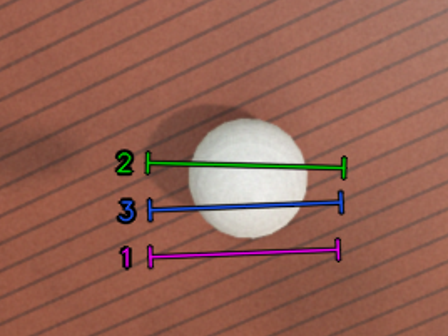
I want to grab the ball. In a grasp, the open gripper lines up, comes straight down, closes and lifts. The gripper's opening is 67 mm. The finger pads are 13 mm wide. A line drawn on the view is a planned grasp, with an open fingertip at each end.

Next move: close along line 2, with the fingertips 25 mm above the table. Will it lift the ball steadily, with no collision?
Yes.
